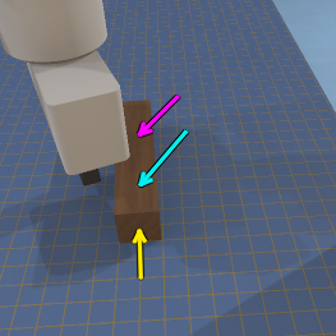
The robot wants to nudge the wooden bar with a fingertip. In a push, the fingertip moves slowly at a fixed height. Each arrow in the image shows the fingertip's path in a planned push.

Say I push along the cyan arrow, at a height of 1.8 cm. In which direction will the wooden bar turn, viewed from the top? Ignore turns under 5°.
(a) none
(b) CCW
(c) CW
c
